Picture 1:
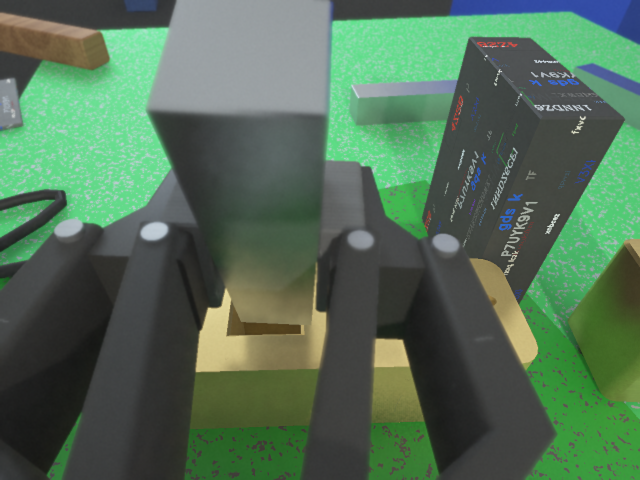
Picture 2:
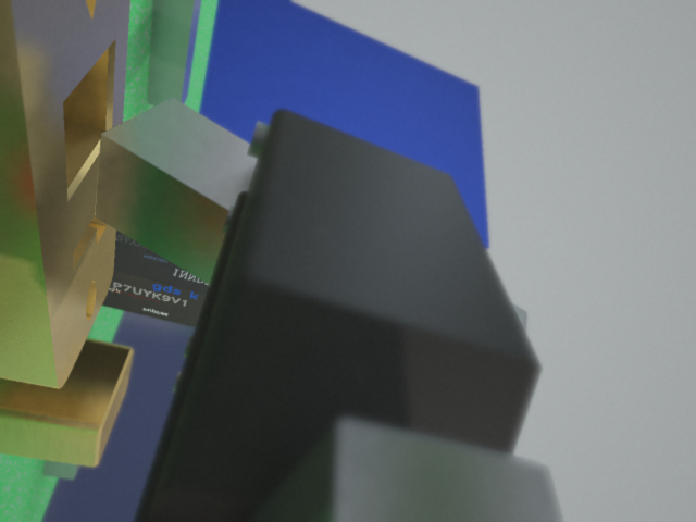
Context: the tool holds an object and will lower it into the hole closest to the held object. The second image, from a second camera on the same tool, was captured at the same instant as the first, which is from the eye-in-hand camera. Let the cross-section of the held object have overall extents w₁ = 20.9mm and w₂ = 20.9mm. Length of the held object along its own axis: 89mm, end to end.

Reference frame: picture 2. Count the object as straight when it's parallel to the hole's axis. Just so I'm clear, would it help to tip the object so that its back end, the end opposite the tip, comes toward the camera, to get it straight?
No

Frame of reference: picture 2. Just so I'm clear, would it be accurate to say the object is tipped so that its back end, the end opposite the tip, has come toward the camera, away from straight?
Yes

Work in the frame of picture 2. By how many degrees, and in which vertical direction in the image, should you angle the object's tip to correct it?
13° down

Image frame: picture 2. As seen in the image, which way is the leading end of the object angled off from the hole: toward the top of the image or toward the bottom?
top

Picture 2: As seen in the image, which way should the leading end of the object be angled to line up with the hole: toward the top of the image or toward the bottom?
bottom

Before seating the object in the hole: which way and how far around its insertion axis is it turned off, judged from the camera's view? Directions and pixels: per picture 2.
clockwise 4°

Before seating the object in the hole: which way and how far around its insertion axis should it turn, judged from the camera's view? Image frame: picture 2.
counterclockwise 4°

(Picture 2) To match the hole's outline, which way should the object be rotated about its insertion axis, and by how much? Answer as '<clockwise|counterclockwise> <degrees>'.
counterclockwise 4

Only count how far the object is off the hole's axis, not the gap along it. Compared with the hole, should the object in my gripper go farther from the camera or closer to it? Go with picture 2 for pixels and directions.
It should go closer to the camera.

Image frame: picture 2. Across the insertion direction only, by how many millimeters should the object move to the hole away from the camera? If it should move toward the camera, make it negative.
-2 mm

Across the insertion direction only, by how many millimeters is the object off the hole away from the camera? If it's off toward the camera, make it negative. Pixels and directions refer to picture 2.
+2 mm

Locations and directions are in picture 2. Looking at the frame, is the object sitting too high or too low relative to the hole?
Too low
